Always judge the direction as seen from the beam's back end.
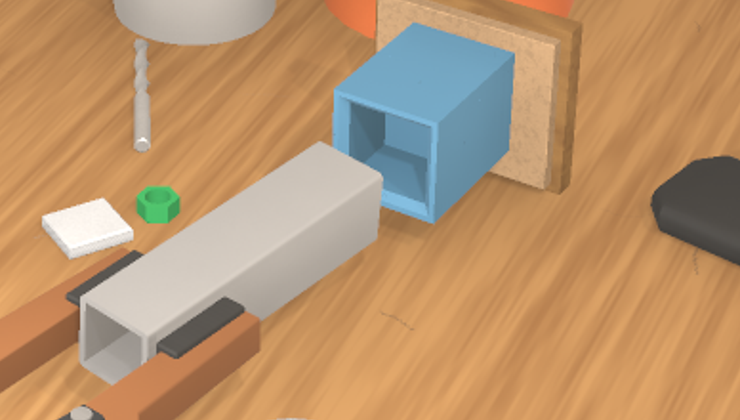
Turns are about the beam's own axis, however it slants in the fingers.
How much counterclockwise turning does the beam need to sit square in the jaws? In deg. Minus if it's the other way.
4
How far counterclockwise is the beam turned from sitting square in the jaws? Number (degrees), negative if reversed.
-4
